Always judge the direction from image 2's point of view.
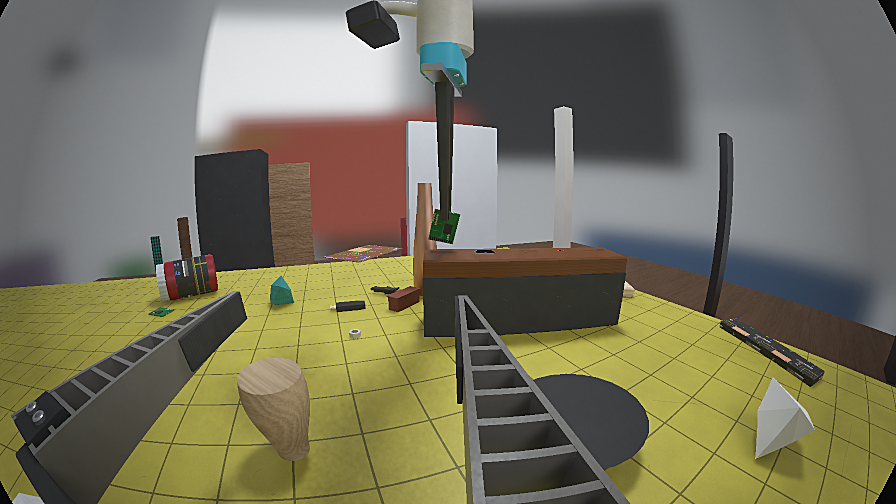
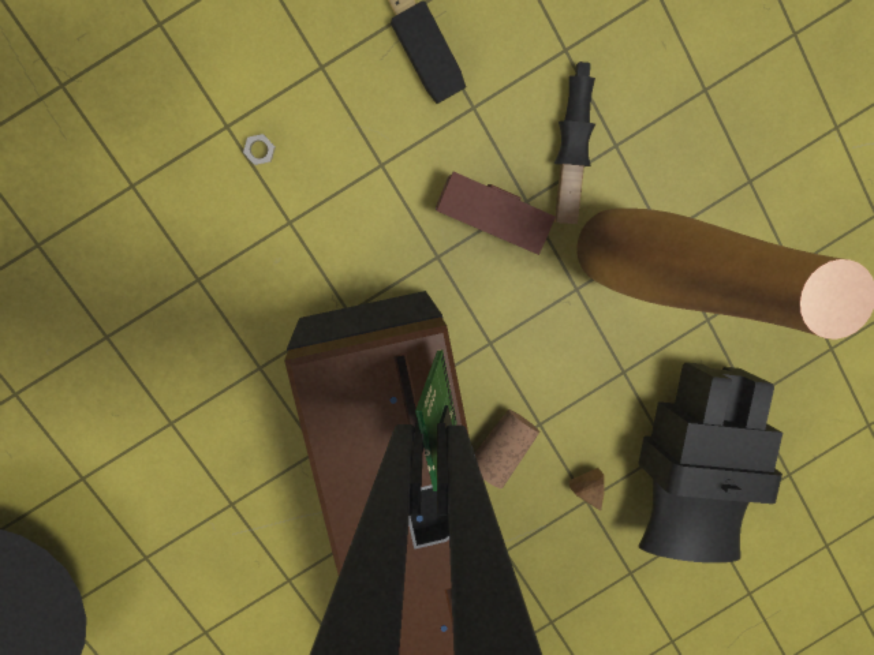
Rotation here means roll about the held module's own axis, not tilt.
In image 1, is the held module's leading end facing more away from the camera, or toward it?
away
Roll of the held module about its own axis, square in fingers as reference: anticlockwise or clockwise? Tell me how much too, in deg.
11 degrees anticlockwise
